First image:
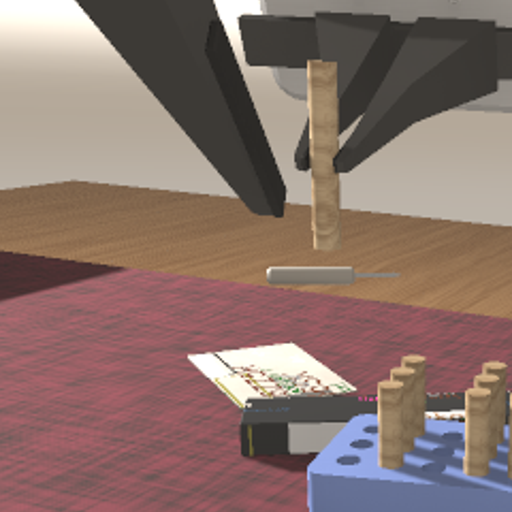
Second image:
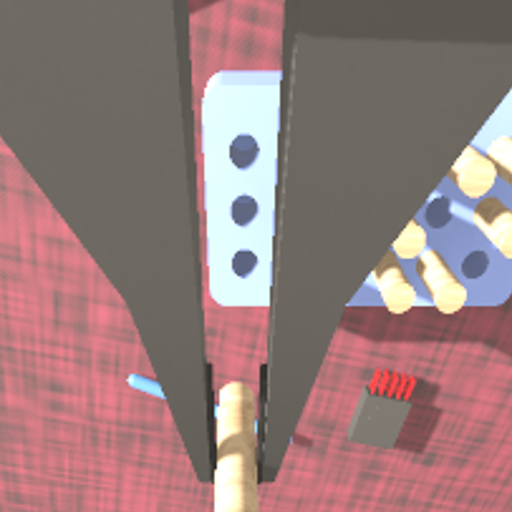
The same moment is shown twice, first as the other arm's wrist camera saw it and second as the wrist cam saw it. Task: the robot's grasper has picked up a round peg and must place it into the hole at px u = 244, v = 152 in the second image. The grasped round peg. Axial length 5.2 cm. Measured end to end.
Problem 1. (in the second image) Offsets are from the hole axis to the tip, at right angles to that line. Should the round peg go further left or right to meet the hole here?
right
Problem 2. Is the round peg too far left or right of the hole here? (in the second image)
left
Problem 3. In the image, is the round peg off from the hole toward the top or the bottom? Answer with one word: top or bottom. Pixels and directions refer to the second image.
bottom
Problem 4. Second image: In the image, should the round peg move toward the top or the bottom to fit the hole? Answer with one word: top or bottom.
top
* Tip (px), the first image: (327, 247)
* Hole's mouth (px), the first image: (375, 429)
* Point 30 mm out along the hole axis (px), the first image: (373, 346)
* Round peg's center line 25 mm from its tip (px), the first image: (324, 160)
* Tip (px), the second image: (236, 398)
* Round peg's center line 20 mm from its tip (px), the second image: (236, 447)
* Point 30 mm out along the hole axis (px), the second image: (245, 179)
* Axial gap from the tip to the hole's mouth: 69.6 mm
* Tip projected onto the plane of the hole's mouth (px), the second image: (236, 286)
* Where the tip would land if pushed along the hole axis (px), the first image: (334, 467)
